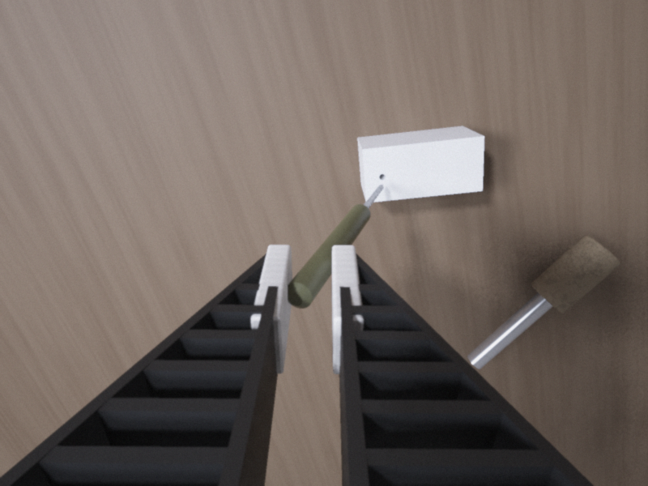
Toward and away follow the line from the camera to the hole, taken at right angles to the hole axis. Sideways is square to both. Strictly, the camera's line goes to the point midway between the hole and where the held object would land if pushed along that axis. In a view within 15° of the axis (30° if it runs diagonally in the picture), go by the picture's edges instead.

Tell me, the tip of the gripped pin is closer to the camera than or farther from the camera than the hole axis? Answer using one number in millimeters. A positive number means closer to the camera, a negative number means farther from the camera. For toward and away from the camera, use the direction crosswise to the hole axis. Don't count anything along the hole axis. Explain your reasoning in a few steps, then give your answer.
Leading end at (382, 184), hole at (382, 177)
Gap along the axis ≈ 3.5 mm
Pushed straight in, it lands at (381, 182)
Its miss has a component of 4.7 px farther from the camera
Scale that way ≈ 2.42 px/mm
Offset = 4.7 / 2.42 = 1.9 mm
Answer: -1.9

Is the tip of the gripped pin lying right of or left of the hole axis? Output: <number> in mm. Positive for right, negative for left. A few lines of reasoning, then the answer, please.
Leading end at (382, 184), hole at (382, 177)
Gap along the axis ≈ 3.5 mm
Pushed straight in, it lands at (381, 182)
Its miss has a component of 2.7 px left
Scale that way ≈ 2.56 px/mm
Offset = 2.7 / 2.56 = 1.1 mm
Answer: -1.1

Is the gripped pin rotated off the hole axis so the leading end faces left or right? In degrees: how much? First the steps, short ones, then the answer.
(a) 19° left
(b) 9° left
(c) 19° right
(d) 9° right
Leading end at (382, 184)
50 mm back along its center line: (344, 234)
If it were straight, that would be at (403, 230)
The difference has a component of 55.4 px left
At about 3.48 px/mm, that's 55.4 / 3.48 = 15.9 mm
Its back end leans asin(15.9 / 50) = 19° that way, so its leading end points right
Answer: c

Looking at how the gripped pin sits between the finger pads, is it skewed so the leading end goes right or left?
right
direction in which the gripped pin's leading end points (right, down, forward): [0.34, -0.41, 0.85]
